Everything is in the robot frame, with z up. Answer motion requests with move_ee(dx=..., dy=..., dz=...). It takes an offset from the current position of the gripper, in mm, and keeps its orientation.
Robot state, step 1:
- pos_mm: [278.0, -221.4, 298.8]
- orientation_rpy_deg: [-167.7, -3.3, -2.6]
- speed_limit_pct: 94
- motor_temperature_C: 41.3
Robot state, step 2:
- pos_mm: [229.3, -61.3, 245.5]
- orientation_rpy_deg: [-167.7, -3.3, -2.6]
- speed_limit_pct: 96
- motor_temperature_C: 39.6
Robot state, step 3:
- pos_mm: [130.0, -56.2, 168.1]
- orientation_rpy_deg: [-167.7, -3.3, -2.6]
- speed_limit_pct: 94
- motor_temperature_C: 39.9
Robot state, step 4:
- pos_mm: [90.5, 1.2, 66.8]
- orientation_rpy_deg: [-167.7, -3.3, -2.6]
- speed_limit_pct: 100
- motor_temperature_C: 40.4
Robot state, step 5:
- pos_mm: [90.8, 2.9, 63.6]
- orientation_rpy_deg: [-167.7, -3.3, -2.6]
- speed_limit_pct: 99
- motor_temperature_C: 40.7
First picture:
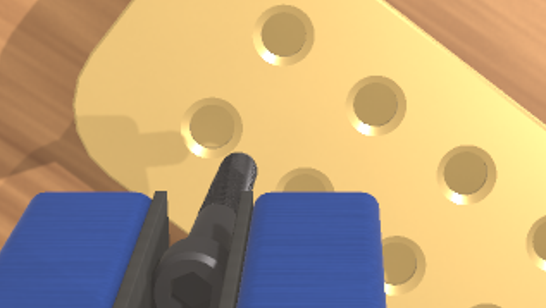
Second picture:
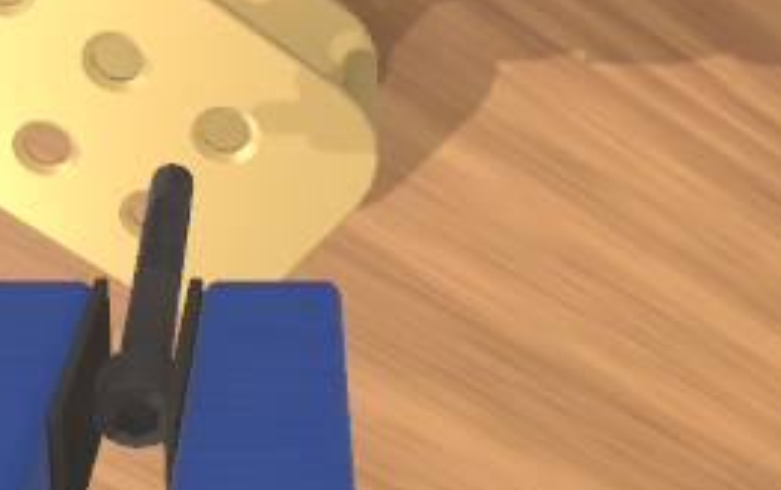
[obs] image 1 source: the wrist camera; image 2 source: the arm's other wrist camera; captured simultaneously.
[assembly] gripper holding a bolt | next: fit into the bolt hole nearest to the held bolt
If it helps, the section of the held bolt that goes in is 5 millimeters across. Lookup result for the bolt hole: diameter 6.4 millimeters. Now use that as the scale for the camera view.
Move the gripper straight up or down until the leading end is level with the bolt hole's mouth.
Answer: move_ee(dx=0.0, dy=0.0, dz=-13.4)
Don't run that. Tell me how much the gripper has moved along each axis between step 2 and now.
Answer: [-138.5, 64.2, -181.9]
